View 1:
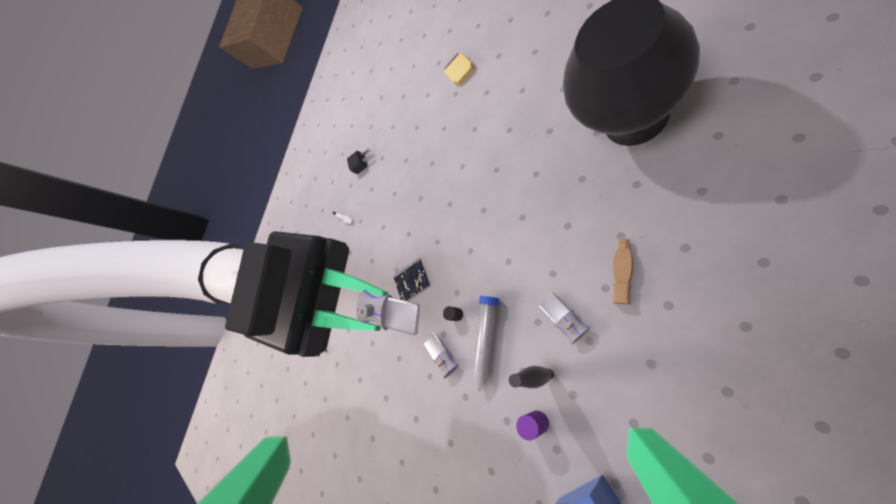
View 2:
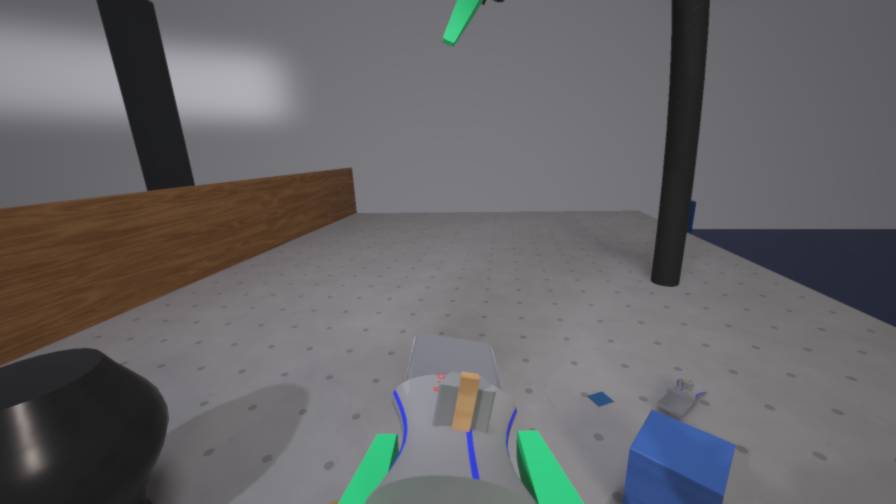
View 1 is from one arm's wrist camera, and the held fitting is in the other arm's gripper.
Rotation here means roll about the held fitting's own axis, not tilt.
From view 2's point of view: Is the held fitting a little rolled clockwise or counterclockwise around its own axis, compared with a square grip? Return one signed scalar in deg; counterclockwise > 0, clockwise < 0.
-11
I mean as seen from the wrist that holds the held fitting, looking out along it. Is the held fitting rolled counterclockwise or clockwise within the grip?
Clockwise
